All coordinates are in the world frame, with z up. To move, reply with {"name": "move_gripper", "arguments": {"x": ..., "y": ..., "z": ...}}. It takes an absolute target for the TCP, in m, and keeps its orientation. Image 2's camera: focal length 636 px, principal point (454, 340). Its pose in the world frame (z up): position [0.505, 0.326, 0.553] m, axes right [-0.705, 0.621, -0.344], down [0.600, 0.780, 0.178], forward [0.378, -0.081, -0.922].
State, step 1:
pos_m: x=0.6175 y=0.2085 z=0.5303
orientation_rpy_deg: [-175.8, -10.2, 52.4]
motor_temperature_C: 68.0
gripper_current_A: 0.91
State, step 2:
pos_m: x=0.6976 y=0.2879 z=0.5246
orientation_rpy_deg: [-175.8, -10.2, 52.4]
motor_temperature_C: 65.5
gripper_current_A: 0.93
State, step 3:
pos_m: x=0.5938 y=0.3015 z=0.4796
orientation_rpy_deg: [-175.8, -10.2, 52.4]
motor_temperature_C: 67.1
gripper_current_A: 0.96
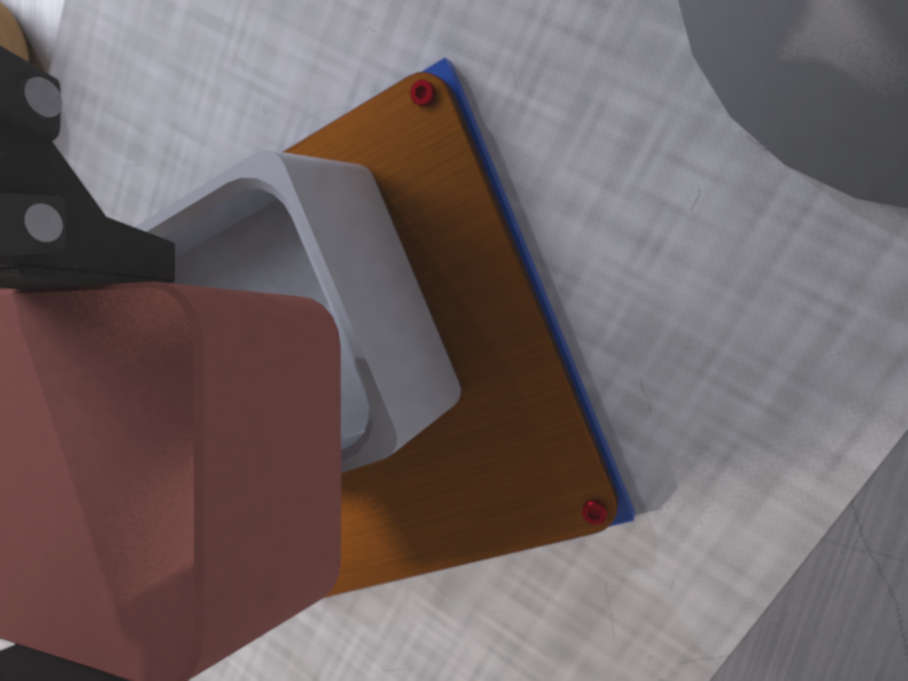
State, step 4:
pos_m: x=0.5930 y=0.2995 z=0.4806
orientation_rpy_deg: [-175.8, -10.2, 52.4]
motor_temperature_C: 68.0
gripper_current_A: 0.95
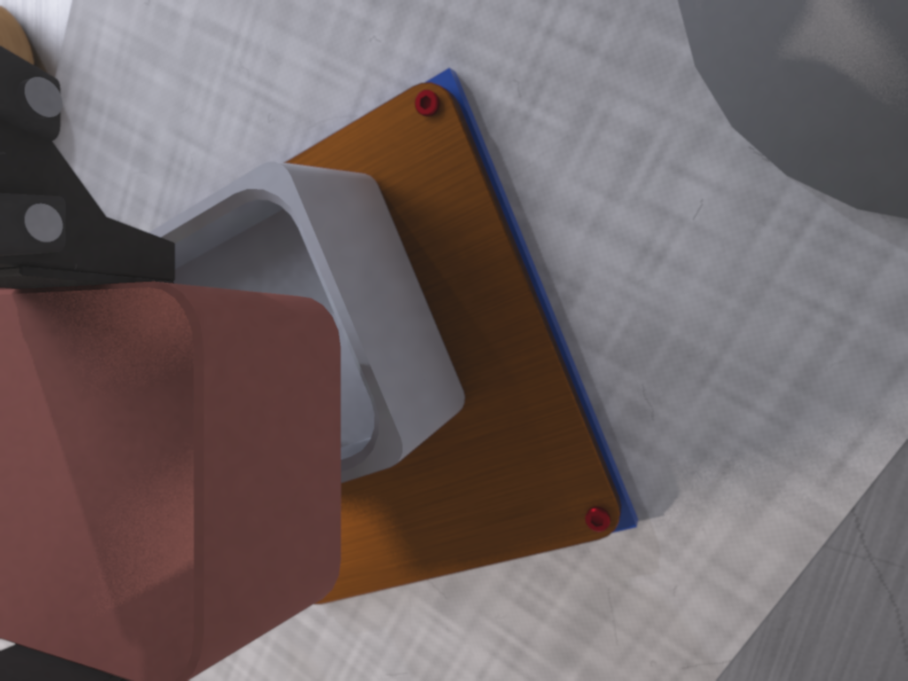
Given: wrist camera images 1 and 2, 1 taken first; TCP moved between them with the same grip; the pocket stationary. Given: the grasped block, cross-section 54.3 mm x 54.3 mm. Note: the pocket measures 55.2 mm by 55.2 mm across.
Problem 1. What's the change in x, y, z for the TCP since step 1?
x=-0.0245 y=0.0910 z=-0.0497
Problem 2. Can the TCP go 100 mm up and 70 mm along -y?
{"name": "move_gripper", "arguments": {"x": 0.5930, "y": 0.2295, "z": 0.5806}}
